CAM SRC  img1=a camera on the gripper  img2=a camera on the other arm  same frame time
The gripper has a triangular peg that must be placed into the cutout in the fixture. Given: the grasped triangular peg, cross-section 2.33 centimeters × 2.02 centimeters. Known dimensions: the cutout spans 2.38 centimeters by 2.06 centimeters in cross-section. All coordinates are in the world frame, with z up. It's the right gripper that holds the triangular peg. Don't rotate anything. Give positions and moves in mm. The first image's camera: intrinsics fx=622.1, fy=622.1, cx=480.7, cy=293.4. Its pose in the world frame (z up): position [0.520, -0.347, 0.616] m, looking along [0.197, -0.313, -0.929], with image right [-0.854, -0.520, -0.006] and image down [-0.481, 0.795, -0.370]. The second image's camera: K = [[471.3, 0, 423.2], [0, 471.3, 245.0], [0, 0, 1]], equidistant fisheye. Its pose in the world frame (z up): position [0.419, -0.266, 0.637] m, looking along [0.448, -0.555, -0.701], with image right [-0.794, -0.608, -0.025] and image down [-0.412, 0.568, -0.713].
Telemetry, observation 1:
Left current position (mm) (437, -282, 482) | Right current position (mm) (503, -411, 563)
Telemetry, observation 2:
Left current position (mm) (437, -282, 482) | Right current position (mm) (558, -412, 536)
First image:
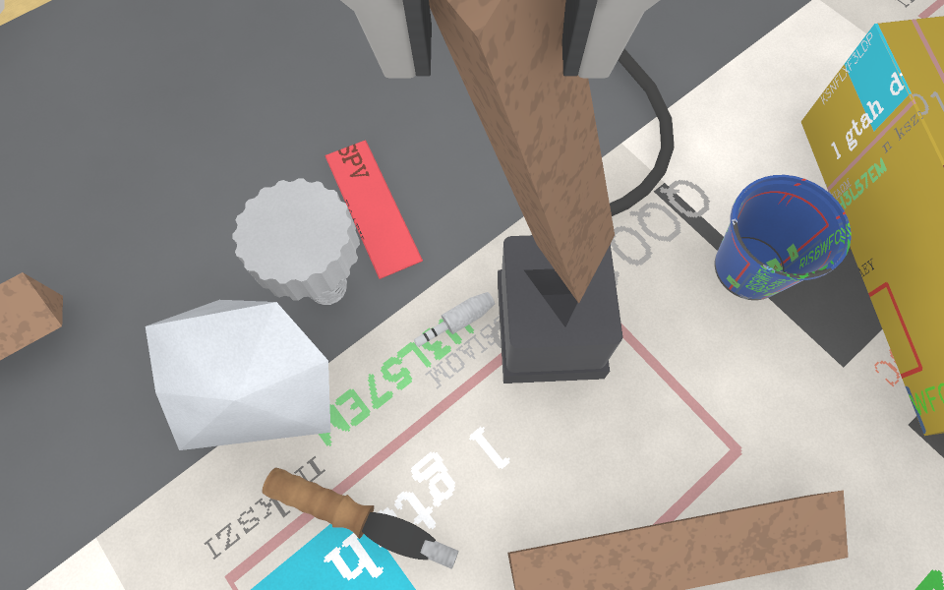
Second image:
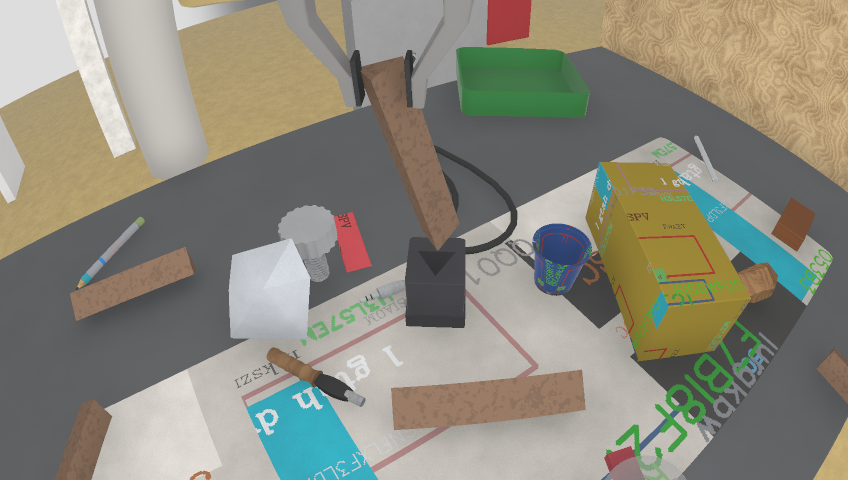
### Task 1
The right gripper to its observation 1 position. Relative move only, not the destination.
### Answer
(-55, 1, 27)
